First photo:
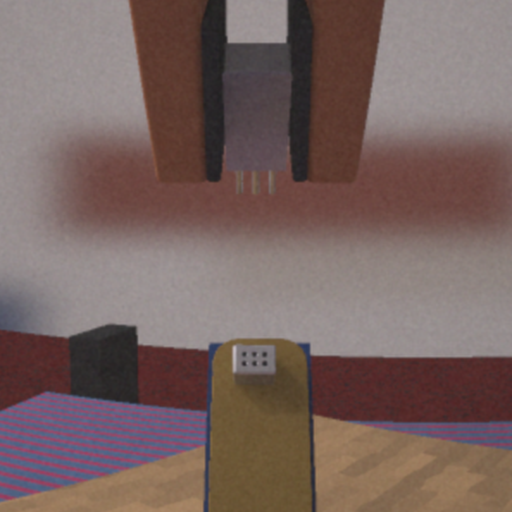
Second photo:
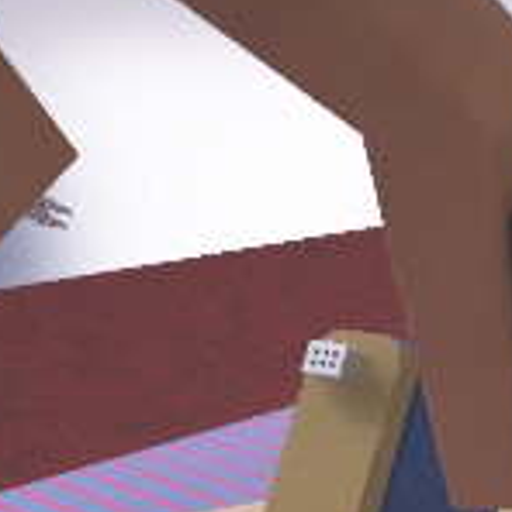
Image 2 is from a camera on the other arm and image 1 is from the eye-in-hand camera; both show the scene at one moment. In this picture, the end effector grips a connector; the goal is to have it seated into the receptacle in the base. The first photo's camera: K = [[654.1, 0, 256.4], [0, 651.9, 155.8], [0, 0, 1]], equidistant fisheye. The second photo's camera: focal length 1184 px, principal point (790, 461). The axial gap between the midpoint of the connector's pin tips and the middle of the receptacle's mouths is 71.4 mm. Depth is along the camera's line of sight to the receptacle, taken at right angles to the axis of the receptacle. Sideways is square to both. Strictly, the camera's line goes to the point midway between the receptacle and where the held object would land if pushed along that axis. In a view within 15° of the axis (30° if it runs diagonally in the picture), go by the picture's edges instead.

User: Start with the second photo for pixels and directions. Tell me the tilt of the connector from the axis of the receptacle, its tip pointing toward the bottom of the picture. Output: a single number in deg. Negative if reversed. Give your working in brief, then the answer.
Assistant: Tip at (56, 218)
10 mm back along its center line: (4, 191)
If it were straight, that would be at (4, 191)
The difference has a component of 0.1 px toward the top of the picture
At about 6.27 px/mm, that's 0.1 / 6.27 = 0.0 mm
Its rear end leans asin(0.0 / 10) = 0° that way
Final answer: 0
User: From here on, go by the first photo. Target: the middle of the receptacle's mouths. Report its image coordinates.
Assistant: (254, 358)
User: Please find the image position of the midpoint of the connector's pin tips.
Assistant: (255, 185)
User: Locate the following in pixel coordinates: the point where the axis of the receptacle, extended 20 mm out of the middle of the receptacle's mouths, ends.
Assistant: (255, 325)
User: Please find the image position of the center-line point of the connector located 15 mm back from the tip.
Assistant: (256, 120)
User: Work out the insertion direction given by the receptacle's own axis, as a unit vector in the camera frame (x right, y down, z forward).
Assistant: [-0.01, 0.64, 0.77]
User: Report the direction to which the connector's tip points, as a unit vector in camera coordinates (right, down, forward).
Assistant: [-0.01, 0.64, 0.76]
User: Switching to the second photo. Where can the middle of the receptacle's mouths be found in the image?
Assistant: (324, 358)
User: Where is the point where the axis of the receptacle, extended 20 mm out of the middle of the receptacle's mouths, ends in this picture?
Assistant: (264, 326)
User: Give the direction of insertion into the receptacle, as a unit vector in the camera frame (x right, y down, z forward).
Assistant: [0.26, 0.25, 0.93]
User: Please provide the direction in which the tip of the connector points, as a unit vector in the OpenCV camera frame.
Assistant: [0.26, 0.25, 0.93]
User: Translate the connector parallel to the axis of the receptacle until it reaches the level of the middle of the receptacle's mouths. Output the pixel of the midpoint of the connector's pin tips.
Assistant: (323, 358)
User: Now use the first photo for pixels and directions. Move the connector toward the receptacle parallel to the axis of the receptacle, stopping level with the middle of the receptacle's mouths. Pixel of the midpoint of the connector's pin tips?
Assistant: (254, 359)
